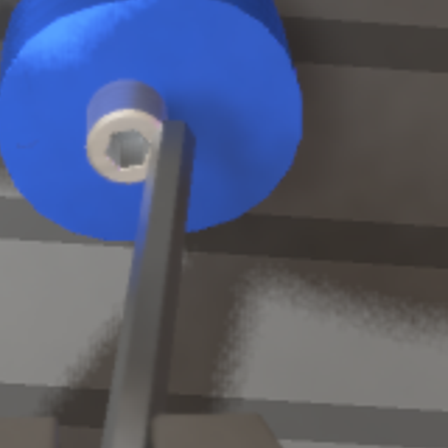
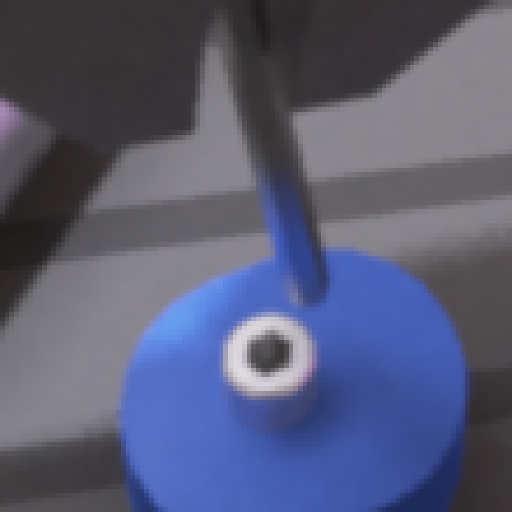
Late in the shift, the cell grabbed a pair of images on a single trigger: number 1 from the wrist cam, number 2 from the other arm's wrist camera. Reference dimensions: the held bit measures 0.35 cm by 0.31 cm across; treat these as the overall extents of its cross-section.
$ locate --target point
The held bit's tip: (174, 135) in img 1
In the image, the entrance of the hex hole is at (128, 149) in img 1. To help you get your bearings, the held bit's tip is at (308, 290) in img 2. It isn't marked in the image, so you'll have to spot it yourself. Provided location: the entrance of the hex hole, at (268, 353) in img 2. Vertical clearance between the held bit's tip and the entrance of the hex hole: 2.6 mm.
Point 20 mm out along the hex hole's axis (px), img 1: (135, 310)
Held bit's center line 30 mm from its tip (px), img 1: (135, 413)
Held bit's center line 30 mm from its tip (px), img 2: (251, 63)
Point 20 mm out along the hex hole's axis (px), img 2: (265, 197)
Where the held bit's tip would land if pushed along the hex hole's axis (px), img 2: (308, 309)
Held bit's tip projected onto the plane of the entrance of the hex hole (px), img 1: (172, 118)

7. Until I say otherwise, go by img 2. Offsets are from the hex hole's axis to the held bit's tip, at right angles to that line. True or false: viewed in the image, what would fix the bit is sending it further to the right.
False

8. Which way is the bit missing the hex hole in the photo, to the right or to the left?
It's missing it to the right.

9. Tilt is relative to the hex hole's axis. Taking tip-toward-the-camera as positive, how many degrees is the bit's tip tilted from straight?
-3 degrees

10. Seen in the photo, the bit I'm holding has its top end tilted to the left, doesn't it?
Yes

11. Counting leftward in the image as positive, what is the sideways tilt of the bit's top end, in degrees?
7°

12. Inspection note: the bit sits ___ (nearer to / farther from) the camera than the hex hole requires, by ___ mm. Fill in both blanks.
Farther from, 3.5 mm

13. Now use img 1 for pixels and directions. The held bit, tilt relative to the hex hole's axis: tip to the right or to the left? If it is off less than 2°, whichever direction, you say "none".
Right

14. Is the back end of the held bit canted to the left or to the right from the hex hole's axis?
Left

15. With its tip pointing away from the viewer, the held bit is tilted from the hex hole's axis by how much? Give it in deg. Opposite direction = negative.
-1
